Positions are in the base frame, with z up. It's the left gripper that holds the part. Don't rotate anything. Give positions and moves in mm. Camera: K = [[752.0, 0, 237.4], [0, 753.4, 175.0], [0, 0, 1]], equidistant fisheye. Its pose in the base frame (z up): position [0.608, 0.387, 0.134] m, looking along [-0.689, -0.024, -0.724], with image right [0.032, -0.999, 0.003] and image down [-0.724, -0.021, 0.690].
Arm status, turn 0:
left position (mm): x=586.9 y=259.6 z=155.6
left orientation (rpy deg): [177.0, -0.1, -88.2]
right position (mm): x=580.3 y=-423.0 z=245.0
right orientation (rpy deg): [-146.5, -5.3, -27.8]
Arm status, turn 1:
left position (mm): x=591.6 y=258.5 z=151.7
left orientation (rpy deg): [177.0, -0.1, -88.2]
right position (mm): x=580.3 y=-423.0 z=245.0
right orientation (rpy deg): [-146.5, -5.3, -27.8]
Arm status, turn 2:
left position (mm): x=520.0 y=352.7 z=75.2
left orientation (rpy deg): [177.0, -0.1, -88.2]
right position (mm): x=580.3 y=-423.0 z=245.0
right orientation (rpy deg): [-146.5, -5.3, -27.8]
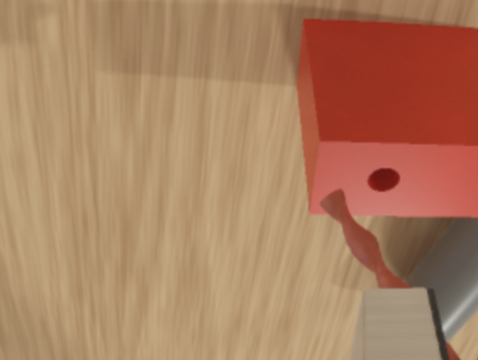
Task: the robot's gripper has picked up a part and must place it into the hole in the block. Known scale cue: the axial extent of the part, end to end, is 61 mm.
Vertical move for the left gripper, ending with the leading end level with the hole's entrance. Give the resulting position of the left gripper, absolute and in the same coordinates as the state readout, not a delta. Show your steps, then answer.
Now at x=520.0 y=352.7 z=75.2
Move by x=0.0 y=0.0 z=-10.0
x: 520.0 + 0.0 = 520.0
y: 352.7 + 0.0 = 352.7
z: 75.2 - 10.0 = 65.2
Final answer: x=520.0 y=352.7 z=65.2
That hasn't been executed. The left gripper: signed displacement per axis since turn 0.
x=-66.9 y=93.1 z=-80.4
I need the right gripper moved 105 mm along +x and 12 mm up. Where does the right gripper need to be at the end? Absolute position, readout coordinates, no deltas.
x=685.3 y=-423.0 z=257.0
